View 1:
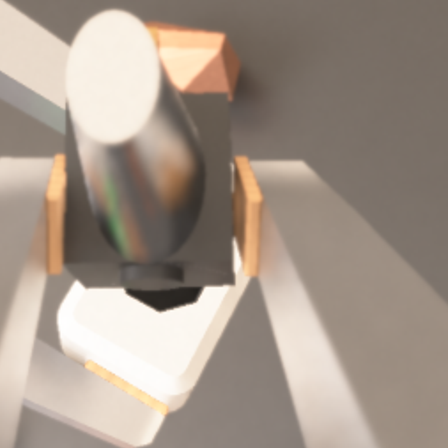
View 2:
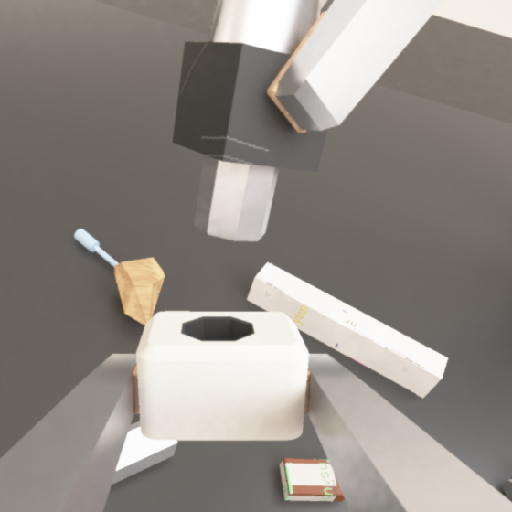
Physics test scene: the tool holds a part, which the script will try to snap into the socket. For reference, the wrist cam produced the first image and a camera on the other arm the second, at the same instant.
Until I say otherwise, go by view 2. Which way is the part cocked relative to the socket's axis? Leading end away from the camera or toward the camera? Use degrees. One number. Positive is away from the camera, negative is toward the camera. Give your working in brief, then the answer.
If it were straight, the part would be seen about 81° from end-on
It's seen about 77° from end-on
Its rear end leans 81 - 77 = 4° toward the camera, so its leading end points away from the camera
Answer: 4
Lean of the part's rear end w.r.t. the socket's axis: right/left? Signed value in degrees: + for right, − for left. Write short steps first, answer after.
Leading end at [229, 231]
30 mm back along its center line: [263, 46]
If it were straight, that would be at [232, 45]
The difference has a component of 30.4 px right
At about 6.23 px/mm, that's 30.4 / 6.23 = 4.9 mm
Its rear end leans asin(4.9 / 30) = 9° that way, so its leading end points left
Answer: 9
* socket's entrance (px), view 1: [164, 264]
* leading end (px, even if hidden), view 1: [167, 235]
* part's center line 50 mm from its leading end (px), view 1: [123, 108]
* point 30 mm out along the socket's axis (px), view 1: [181, 194]
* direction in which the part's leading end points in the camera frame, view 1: [0.09, 0.34, 0.94]
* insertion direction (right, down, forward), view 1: [-0.06, 0.43, 0.90]
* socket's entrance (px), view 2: [217, 328]
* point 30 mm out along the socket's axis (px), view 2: [218, 168]
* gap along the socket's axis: 19.0 mm
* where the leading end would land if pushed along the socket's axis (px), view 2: [227, 328]
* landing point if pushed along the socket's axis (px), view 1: [158, 275]
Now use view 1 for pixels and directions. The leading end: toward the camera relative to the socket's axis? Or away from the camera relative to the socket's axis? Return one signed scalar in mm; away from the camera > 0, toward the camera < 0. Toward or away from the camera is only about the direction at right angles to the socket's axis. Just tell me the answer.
-1.9
